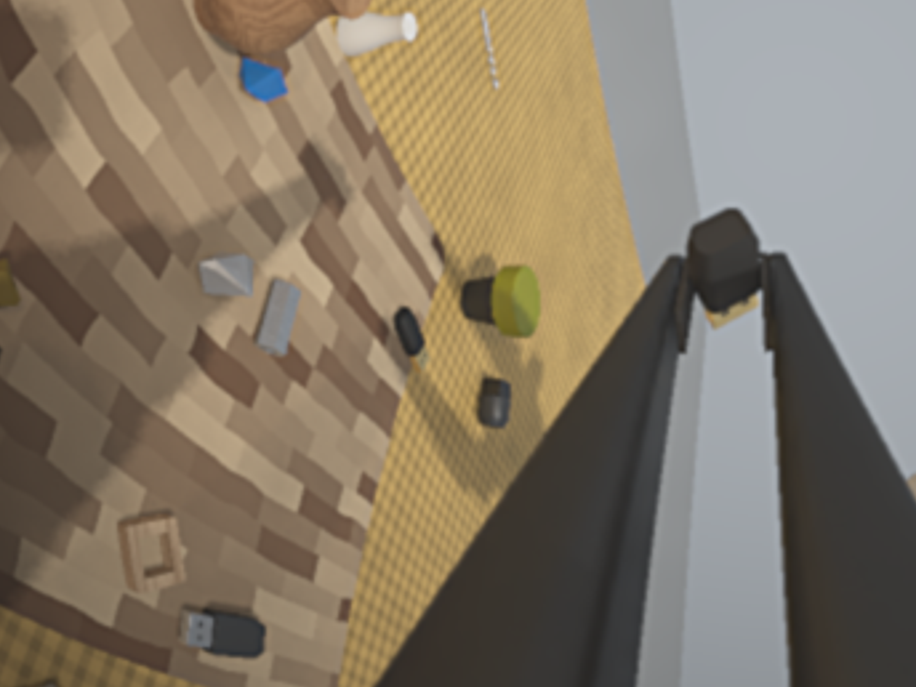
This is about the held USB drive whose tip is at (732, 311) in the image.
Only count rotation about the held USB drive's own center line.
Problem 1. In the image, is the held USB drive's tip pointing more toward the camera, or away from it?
away

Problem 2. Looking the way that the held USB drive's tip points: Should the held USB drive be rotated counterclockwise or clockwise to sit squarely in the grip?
clockwise
